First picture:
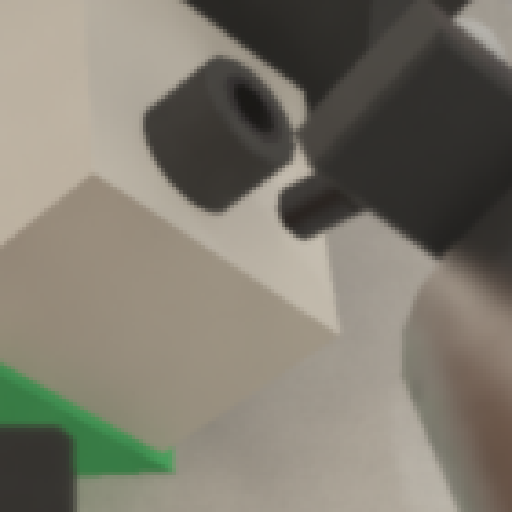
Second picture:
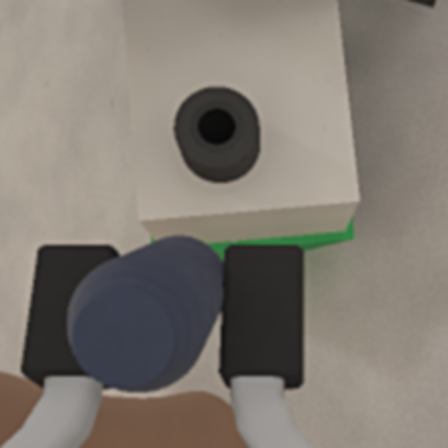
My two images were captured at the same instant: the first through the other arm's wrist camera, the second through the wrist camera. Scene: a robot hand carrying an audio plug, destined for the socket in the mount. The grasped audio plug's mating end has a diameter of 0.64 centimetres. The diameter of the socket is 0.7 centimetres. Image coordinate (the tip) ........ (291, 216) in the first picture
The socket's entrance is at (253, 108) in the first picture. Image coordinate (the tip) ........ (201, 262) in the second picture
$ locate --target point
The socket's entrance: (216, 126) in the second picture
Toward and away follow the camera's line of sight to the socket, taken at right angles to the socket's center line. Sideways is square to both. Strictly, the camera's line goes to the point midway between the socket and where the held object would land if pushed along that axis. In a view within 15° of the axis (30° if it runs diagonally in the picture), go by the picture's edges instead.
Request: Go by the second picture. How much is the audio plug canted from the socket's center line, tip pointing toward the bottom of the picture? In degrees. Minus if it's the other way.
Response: -14
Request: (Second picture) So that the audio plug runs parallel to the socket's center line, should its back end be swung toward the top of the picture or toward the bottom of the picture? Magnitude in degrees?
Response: Up, 14°
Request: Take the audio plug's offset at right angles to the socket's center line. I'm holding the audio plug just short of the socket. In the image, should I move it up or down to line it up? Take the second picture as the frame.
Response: up
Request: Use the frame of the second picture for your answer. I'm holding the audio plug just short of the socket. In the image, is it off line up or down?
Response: down
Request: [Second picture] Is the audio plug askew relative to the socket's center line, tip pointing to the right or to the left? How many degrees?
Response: 0°
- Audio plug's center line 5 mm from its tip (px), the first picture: (324, 199)
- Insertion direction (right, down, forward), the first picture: [-0.69, 0.46, 0.56]
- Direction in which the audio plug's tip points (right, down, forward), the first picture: [-0.66, 0.27, 0.70]
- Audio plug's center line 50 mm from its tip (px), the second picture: (156, 307)
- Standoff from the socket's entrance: 7 mm
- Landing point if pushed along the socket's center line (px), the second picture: (204, 267)
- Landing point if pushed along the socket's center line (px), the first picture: (247, 247)
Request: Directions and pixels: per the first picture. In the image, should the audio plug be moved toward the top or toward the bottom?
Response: Top
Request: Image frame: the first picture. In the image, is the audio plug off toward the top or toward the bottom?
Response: Bottom
